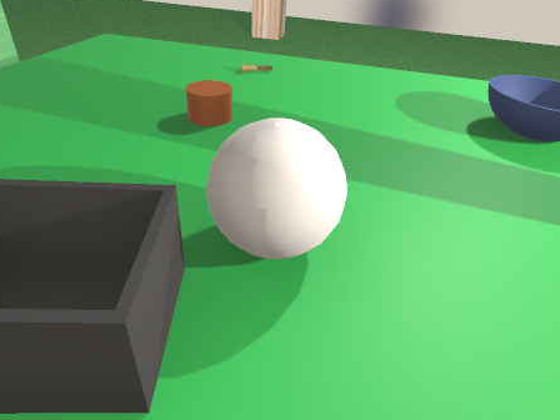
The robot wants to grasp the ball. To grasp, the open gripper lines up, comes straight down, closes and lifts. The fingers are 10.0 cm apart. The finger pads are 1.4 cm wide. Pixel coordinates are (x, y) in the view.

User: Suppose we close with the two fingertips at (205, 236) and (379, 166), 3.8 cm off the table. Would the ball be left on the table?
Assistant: No
